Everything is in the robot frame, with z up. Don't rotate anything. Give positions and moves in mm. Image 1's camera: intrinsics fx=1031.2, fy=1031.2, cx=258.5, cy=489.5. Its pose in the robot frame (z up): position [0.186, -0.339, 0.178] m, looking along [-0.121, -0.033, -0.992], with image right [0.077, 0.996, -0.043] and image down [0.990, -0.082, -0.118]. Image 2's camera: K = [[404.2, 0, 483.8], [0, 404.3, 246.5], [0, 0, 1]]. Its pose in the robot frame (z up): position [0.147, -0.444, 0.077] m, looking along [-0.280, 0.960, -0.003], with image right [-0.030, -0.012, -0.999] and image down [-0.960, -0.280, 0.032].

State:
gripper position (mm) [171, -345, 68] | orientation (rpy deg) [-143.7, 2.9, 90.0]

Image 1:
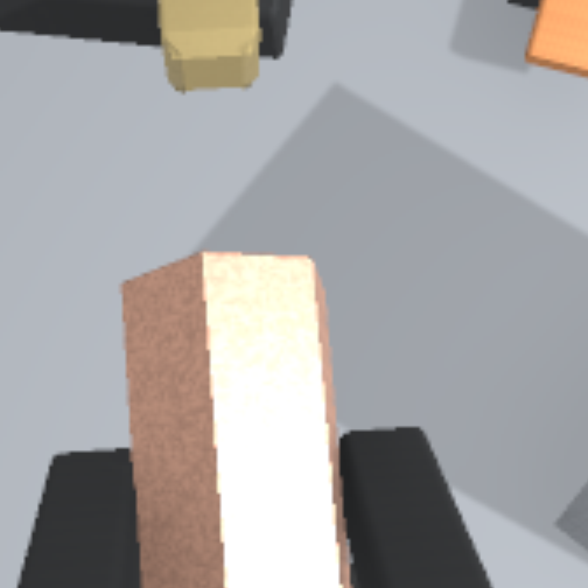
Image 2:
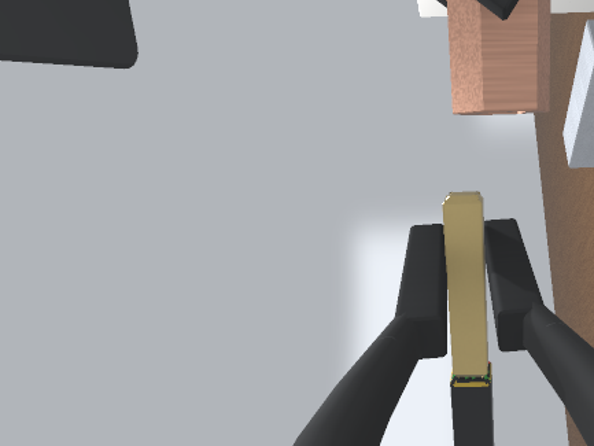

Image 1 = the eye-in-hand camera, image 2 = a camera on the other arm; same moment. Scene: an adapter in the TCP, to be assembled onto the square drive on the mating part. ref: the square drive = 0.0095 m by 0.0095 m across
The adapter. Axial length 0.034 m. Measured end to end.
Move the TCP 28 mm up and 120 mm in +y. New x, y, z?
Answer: [171, -225, 96]
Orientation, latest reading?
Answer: [-143.7, 2.9, 90.0]
